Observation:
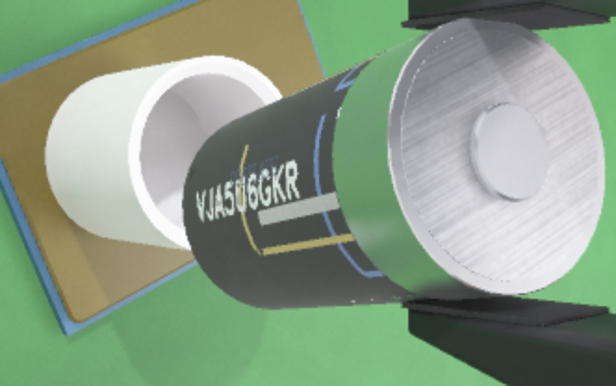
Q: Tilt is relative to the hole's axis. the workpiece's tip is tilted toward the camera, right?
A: no
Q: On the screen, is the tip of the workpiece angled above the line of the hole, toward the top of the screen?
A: No
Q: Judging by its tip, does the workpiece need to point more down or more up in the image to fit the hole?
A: up
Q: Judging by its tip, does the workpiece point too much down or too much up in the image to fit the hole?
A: down
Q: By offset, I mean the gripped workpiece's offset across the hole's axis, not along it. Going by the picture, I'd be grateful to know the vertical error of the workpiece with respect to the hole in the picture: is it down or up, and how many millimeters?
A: Down, 10 mm
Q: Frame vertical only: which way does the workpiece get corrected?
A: Toward the top
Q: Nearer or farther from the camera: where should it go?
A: farther
